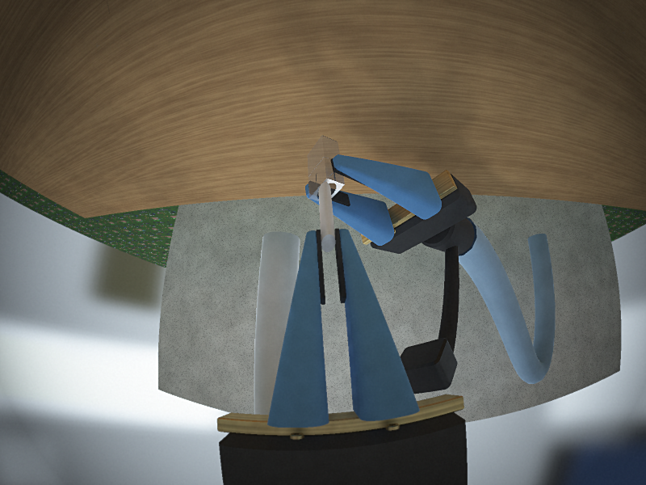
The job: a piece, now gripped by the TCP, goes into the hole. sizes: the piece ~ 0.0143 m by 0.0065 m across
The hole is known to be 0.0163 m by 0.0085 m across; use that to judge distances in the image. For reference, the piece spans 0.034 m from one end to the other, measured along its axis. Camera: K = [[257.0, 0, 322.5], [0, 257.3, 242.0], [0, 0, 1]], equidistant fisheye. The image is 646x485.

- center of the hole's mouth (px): (326, 191)
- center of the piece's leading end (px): (324, 191)
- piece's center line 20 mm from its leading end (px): (326, 220)
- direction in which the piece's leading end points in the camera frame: [-0.04, -0.82, 0.57]
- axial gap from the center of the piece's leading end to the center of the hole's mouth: 5.3 mm
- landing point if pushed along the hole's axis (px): (323, 184)
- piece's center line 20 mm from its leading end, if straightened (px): (327, 222)

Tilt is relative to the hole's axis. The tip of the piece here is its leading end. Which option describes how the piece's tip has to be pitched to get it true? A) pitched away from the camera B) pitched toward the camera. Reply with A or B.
B

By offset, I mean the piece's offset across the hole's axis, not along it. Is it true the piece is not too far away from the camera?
Yes

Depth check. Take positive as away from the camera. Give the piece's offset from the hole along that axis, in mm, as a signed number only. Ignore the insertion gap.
-6.5

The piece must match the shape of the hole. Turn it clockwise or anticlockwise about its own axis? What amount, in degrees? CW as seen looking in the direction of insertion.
28° clockwise

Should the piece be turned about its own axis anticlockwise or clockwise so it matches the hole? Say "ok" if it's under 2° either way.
clockwise
